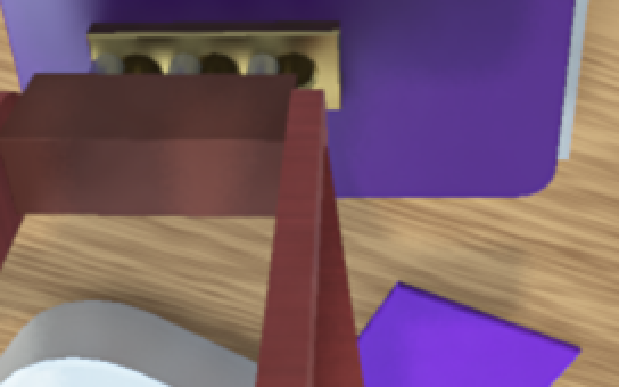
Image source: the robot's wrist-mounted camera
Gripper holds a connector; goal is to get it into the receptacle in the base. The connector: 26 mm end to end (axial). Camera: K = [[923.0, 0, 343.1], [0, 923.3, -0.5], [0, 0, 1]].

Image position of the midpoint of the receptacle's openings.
(216, 73)
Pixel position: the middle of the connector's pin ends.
(185, 66)
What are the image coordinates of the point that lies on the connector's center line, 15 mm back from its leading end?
(164, 126)
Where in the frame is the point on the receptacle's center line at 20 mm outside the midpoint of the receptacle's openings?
(195, 156)
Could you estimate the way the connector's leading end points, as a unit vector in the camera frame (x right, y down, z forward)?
[0.04, -0.49, 0.87]
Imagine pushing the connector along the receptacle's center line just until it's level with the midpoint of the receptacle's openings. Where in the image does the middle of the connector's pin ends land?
(186, 64)
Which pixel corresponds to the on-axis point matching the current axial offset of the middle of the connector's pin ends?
(215, 75)
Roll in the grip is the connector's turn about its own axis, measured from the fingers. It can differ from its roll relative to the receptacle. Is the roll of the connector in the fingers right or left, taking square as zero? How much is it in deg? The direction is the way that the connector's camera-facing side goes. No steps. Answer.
0°
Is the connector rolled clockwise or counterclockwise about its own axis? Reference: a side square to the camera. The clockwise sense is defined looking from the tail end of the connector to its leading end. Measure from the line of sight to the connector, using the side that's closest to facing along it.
Counterclockwise
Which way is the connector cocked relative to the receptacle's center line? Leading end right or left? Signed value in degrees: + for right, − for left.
+1
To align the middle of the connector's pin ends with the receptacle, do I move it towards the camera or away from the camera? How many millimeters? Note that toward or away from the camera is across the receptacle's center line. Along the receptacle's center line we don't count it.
0.2 mm away
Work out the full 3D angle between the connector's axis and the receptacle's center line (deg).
1
